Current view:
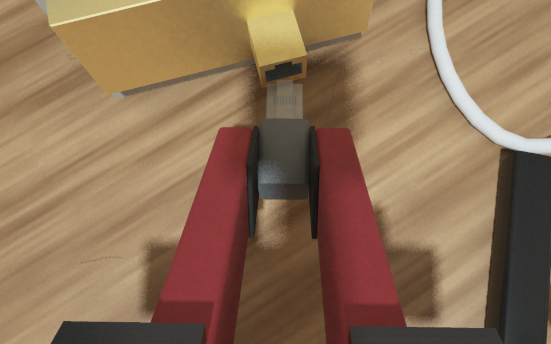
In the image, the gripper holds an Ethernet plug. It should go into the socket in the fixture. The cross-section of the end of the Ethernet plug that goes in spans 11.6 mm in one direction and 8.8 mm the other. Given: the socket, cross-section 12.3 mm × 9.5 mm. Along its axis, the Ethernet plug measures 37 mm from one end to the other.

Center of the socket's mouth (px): [283, 72]
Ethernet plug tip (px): [284, 89]
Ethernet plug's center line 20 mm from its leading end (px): [284, 142]
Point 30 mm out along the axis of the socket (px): [308, 156]
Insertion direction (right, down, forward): [-0.25, -0.92, 0.29]
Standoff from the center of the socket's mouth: 3.5 mm
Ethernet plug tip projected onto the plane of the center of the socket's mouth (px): [282, 79]
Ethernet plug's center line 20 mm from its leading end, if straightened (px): [300, 143]
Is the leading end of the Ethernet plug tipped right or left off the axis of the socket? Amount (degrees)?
14 degrees right
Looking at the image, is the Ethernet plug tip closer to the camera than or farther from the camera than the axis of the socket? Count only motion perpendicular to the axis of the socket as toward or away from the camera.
Farther
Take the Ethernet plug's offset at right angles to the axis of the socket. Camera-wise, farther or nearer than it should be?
Farther
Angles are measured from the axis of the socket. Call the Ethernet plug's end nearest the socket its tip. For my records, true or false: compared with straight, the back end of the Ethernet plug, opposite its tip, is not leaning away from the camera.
True
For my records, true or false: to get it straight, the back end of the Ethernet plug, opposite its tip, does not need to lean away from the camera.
False
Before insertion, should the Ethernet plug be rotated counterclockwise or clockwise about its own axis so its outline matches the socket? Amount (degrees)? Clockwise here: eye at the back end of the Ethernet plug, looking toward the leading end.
2 degrees counterclockwise
